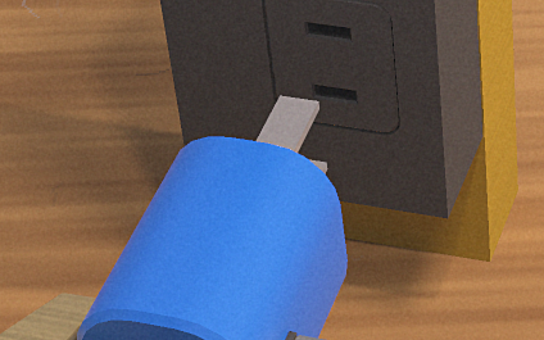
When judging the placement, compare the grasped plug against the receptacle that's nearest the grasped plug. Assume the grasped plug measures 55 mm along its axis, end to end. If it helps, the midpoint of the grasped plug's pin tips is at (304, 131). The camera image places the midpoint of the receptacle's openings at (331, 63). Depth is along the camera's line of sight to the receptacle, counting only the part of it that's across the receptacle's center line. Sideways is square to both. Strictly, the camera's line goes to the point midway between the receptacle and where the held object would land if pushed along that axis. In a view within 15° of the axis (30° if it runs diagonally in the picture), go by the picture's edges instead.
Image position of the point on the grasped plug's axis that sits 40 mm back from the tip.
(211, 317)
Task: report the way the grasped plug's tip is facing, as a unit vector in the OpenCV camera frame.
[0.28, -0.62, 0.74]
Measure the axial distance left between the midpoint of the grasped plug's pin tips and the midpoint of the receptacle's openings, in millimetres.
16 mm
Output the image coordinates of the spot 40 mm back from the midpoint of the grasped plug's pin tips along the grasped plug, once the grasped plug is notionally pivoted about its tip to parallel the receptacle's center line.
(209, 309)
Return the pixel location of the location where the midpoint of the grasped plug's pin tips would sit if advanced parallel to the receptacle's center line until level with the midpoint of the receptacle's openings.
(337, 70)
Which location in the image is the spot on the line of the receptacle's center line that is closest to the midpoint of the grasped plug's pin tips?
(298, 123)
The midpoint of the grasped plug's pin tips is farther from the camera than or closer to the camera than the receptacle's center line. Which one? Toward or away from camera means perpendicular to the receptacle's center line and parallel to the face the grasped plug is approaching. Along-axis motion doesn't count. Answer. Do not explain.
farther
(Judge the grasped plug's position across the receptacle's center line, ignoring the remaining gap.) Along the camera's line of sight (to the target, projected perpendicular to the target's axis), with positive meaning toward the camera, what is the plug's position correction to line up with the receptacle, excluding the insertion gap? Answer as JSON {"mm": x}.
{"mm": 1}
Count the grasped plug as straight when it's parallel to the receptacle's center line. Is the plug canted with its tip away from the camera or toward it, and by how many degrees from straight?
Tip toward the camera, 2°
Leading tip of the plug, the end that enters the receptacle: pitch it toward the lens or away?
Away
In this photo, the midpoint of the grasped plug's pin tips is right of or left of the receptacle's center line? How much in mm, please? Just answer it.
right, 1 mm
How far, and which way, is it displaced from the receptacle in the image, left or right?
1 mm right
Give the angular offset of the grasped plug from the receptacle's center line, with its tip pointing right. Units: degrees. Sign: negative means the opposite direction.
-1
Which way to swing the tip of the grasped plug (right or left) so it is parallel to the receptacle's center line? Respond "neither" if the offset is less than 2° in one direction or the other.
neither
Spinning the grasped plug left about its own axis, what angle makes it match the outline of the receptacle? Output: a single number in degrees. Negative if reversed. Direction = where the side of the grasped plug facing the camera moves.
0
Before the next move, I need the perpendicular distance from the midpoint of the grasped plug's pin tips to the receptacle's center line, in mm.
2 mm
